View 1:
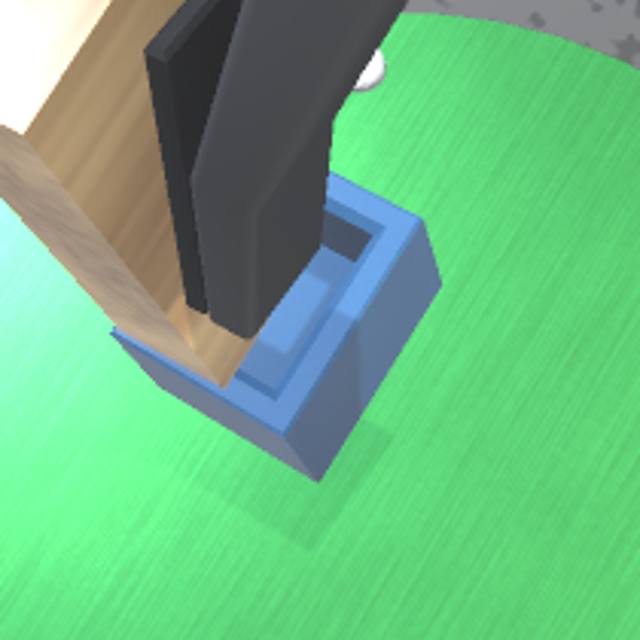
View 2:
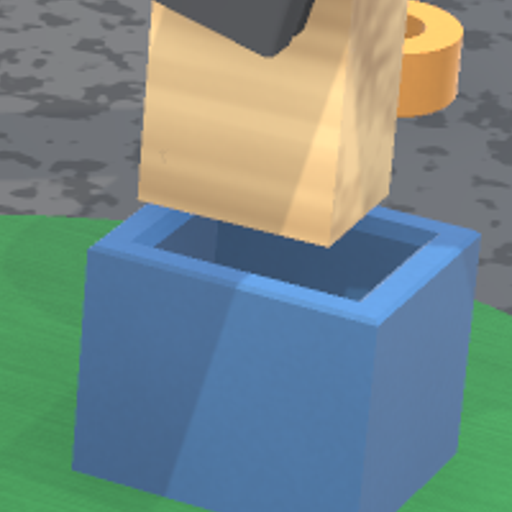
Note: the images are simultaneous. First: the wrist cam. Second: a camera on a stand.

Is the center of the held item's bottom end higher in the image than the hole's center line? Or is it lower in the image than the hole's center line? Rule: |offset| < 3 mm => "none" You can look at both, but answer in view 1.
none
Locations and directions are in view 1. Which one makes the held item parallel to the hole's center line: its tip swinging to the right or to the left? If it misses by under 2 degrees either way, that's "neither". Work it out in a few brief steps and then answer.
Tip at (216, 286)
50 mm back along its center line: (73, 72)
If it were straight, that would be at (73, 72)
The difference has a component of 0.5 px to the left
At about 12.95 px/mm, that's 0.5 / 12.95 = 0.0 mm
Its top leans asin(0.0 / 50) = 0° that way
So: neither
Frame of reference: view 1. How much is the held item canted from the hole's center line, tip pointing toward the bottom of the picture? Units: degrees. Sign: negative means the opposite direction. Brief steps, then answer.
Tip at (216, 286)
50 mm back along its center line: (73, 72)
If it were straight, that would be at (73, 72)
The difference has a component of 0.2 px toward the top of the picture
At about 12.1 px/mm, that's 0.2 / 12.1 = 0.0 mm
Its top leans asin(0.0 / 50) = 0° that way
So: 0
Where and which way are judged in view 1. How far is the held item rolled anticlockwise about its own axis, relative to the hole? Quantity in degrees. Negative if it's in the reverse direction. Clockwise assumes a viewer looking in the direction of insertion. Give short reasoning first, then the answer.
Across its tip, its midline runs from (171, 359) to (261, 214)
Matched to the hole, that would run from (169, 358) to (263, 215)
So it's rolled about 1° anticlockwise
So: 1
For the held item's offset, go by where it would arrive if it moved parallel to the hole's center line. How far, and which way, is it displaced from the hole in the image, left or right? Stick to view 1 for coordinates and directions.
4.6 mm left
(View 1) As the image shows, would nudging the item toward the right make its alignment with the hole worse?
No
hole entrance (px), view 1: (264, 275)
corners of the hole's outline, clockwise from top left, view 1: (255, 169), (371, 231), (273, 387), (157, 319)
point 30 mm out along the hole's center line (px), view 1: (198, 162)
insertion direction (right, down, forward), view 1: [0.23, 0.35, 0.91]
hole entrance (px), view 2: (286, 237)
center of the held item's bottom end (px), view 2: (263, 197)
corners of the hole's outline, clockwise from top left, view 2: (148, 240), (221, 183), (422, 234), (354, 294)
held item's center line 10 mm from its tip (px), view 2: (273, 88)
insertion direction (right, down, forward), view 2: [-0.03, 0.90, 0.43]
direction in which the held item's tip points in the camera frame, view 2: [-0.03, 0.90, 0.43]
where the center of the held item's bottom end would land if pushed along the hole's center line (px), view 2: (261, 215)
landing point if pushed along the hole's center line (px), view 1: (220, 291)
